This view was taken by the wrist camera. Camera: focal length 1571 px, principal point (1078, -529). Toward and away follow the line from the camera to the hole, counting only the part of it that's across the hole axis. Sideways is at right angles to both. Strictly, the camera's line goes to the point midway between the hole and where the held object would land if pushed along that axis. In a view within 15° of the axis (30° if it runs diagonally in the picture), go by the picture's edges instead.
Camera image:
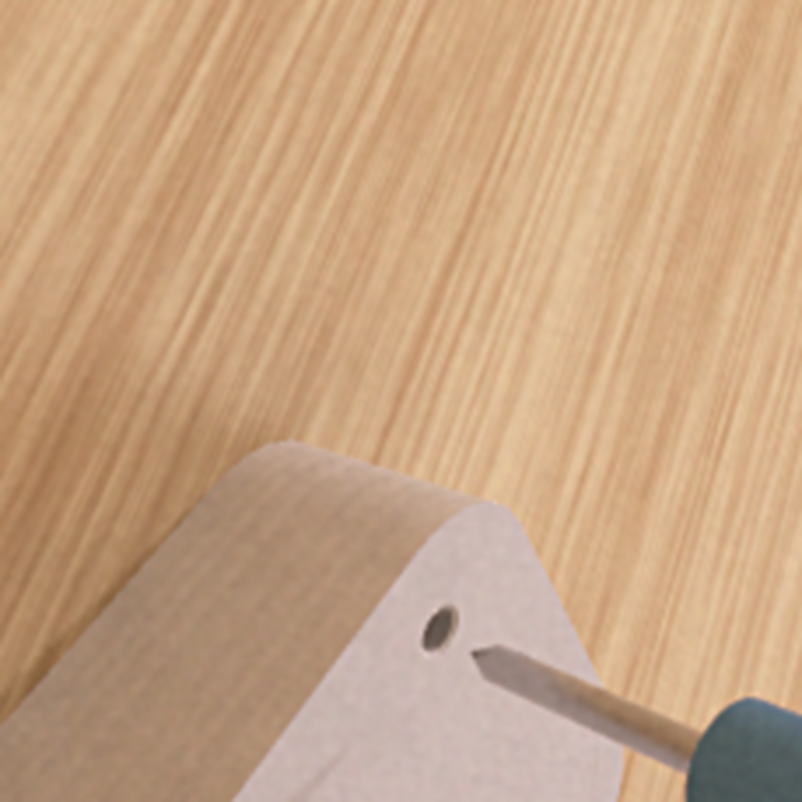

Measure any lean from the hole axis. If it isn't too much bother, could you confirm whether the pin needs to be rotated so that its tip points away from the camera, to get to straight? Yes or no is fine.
No
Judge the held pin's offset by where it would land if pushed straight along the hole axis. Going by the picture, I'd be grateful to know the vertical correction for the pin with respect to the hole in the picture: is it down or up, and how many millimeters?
Up, 0.6 mm
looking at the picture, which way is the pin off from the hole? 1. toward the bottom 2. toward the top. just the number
1
